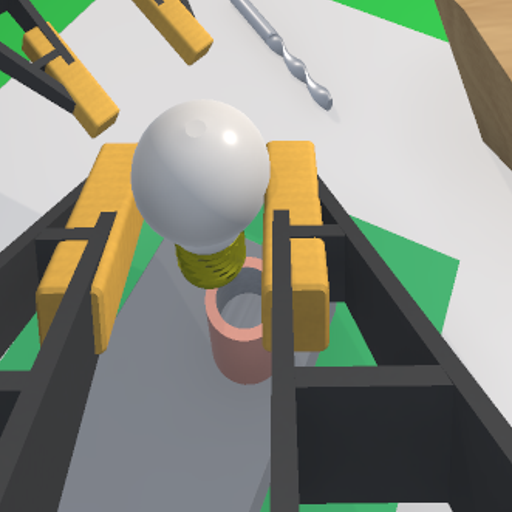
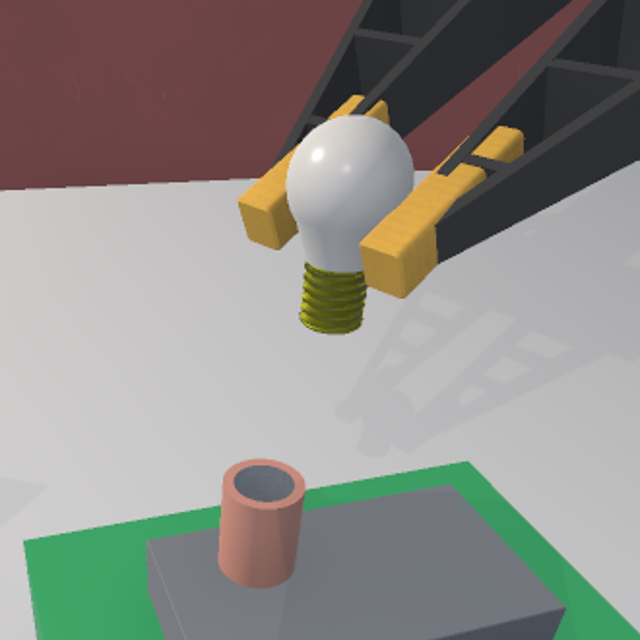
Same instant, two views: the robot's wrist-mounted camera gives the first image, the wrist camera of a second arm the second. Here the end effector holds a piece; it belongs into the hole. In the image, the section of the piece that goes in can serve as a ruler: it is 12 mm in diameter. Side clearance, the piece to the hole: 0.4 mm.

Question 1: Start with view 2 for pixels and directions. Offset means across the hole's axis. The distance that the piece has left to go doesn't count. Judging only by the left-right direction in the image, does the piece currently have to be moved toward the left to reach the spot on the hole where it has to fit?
Yes
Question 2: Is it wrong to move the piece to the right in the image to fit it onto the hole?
Yes
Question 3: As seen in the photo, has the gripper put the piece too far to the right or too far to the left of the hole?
It has put it too far to the right.
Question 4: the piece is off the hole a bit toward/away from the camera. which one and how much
away, 5 mm
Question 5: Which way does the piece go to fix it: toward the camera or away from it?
Toward the camera, 5 mm.
